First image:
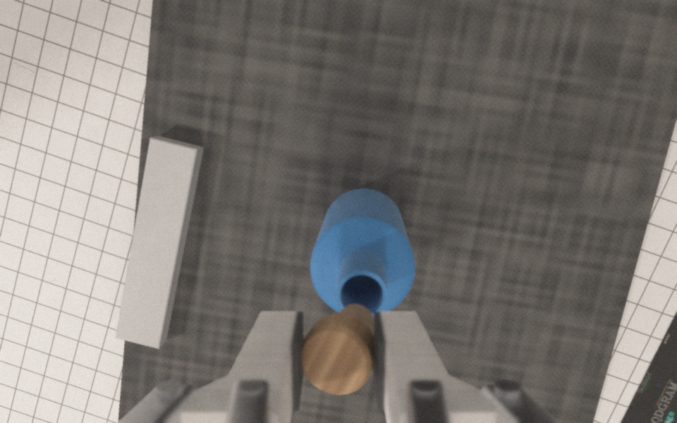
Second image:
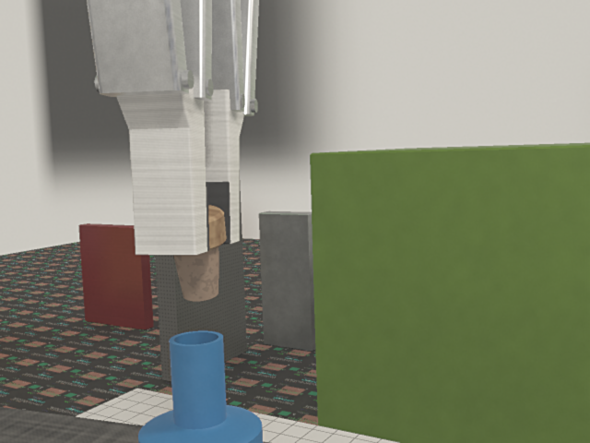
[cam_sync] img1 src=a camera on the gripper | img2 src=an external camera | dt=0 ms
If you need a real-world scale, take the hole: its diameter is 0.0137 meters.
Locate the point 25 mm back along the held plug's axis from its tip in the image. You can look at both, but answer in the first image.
(334, 360)

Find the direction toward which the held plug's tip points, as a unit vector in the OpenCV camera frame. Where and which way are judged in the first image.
[0.25, -0.20, 0.95]

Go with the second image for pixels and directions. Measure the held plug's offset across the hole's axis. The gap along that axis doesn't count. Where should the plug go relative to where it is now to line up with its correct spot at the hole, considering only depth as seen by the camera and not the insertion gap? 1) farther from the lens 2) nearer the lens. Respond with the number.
1

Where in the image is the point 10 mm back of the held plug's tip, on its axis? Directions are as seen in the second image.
(197, 263)

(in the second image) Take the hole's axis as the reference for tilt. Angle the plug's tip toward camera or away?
toward

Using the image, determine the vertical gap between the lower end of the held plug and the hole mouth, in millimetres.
14.4 mm

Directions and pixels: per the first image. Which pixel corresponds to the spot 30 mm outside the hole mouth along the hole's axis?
(360, 334)

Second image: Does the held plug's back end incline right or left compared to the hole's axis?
Left

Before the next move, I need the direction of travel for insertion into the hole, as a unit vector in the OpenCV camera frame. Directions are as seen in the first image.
[0.05, -0.19, 0.98]

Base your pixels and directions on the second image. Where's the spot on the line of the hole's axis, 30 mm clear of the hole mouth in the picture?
(191, 242)

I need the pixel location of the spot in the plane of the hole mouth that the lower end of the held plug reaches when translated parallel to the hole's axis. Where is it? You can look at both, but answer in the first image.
(357, 303)

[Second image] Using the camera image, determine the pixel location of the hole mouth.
(196, 338)

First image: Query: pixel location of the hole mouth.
(361, 295)

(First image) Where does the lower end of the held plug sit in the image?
(356, 321)

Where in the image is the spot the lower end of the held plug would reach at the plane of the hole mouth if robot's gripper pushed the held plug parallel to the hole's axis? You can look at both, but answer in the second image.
(203, 339)

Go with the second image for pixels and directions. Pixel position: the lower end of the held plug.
(200, 293)

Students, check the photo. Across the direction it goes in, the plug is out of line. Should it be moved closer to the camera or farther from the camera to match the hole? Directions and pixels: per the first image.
Closer

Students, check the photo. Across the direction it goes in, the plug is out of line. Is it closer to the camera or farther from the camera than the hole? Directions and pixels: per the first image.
Farther
